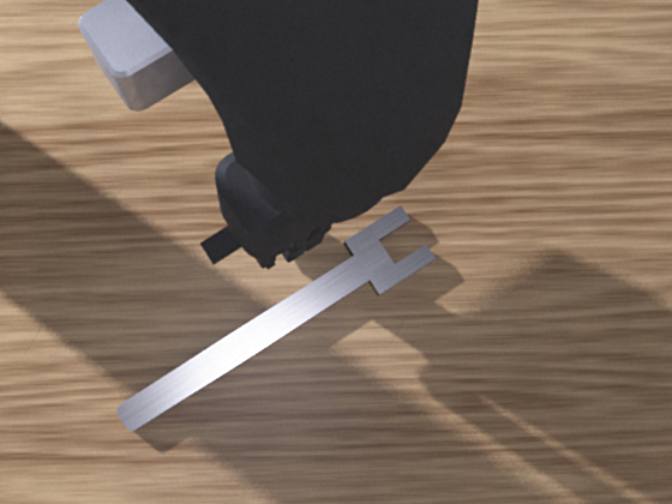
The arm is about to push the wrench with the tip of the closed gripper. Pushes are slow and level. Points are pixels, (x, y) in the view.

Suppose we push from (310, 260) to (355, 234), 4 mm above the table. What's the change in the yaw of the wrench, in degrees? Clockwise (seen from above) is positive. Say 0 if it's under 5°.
0
